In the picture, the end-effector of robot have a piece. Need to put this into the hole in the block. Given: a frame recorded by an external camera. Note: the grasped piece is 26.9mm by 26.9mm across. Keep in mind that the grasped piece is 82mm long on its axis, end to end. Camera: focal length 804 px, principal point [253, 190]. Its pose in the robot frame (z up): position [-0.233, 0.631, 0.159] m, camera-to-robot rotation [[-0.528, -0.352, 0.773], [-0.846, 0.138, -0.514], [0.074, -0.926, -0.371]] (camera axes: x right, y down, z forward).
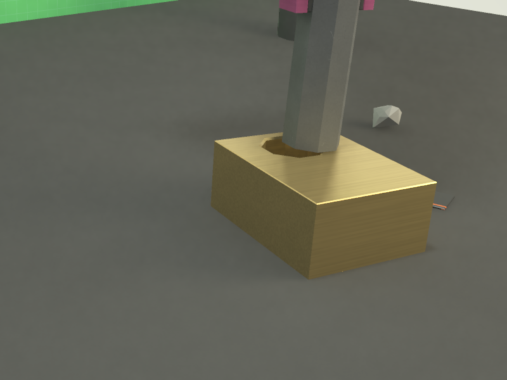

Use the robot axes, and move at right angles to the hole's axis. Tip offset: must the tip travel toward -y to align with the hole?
No
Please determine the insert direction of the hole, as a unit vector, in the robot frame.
[0.00, 0.00, -1.00]
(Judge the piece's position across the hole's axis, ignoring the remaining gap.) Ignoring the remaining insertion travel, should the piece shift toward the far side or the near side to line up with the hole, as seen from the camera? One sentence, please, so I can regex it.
It should shift toward the near side.
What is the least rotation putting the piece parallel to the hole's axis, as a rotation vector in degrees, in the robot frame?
[-2, 0, 0]
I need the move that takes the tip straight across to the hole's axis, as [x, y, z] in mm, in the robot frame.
[0.6, 10.5, 0.0]
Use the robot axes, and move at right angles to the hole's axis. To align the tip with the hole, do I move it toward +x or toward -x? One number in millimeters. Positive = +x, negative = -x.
0.6
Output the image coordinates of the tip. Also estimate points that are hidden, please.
[310, 143]
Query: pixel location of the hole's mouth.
[292, 146]
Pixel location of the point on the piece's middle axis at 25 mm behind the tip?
[317, 93]
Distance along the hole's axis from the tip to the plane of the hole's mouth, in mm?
0.6 mm
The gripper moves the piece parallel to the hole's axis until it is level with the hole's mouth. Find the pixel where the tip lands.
[310, 144]
